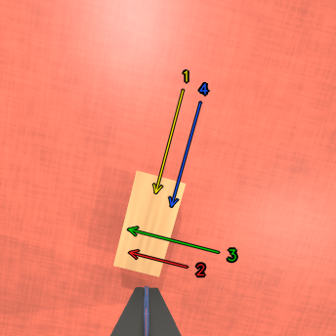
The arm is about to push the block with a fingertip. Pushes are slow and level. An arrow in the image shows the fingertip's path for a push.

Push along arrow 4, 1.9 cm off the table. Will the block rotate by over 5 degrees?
Yes
